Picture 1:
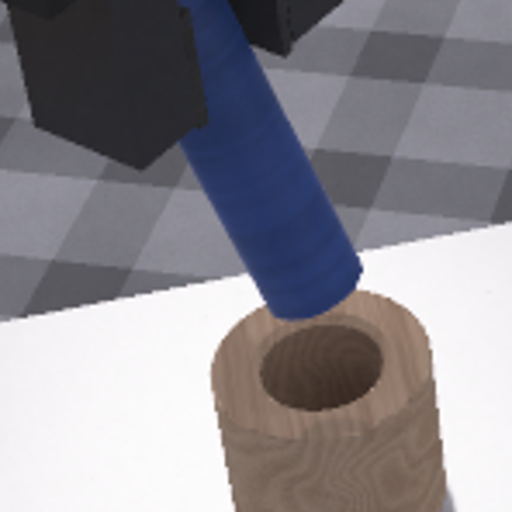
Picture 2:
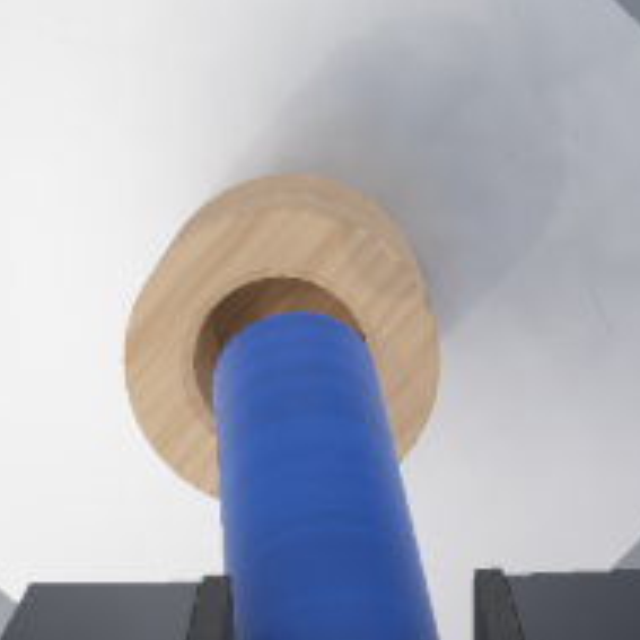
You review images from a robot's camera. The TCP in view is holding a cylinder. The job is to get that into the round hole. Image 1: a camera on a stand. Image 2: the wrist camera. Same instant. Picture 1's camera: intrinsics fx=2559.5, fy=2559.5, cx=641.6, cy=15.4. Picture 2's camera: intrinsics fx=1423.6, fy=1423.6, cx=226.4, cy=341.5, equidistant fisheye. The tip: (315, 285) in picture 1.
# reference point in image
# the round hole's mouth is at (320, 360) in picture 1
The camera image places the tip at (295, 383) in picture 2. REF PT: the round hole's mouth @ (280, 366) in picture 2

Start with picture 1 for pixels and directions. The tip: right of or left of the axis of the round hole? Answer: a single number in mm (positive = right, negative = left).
0.8

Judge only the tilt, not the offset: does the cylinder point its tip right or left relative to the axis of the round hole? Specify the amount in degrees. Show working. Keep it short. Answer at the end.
Tip at (315, 285)
30 mm back along its center line: (234, 132)
If it were straight, that would be at (292, 132)
The difference has a component of 57.7 px left
At about 6.93 px/mm, that's 57.7 / 6.93 = 8.3 mm
Its rear end leans asin(8.3 / 30) = 16° that way, so its tip points right
Answer: 16 deg right

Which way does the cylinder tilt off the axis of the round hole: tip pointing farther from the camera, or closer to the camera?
closer

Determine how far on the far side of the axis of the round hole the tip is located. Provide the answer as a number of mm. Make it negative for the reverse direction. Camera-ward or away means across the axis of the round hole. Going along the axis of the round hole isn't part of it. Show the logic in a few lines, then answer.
Picture 1: tip at (315, 285), round hole at (320, 360)
Picture 2: tip at (295, 383), round hole at (280, 366)
Let g be the gap along the axis, d the offset away from picture 1's camera, and s the offset to the right in picture 1
s ≈ 0.8 mm
In picture 1 it looks 11.4 mm out along the axis: 0.73 g + 0.69 d = 11.4
In picture 2 it looks 1.6 mm across the axis (right is positive): -0.58 d - 0.81 s = 1.6
Solving: g = 19.3 mm, d = -3.9 mm
Answer: -3.9
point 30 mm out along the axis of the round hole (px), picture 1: (299, 217)
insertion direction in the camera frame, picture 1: [0.03, 0.80, 0.59]
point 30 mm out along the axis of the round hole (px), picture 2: (267, 451)
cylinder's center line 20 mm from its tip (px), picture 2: (313, 510)
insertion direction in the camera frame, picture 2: [0.08, -0.24, 0.97]
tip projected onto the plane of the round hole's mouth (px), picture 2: (300, 336)
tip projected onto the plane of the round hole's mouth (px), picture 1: (328, 377)
